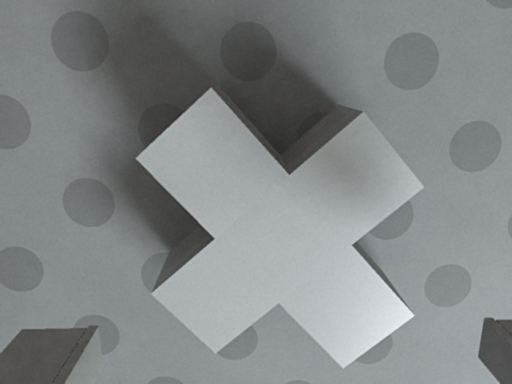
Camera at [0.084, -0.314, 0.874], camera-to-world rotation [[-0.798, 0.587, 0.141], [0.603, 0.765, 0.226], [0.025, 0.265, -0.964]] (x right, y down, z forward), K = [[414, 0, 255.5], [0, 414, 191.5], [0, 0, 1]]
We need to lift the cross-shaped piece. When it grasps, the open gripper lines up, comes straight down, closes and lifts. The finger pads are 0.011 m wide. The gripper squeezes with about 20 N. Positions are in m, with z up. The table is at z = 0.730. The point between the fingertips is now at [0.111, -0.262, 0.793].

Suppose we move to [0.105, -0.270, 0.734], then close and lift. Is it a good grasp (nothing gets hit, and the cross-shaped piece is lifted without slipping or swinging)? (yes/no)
yes
